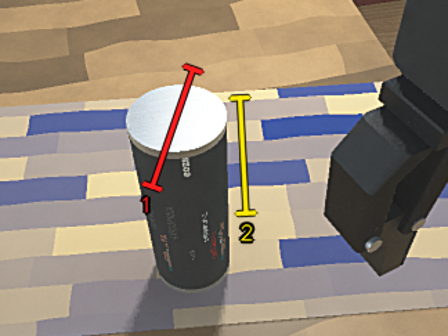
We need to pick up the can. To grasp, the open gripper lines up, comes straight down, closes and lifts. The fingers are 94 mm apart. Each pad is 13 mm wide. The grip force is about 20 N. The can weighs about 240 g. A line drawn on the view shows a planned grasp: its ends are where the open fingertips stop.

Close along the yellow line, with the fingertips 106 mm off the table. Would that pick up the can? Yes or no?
No
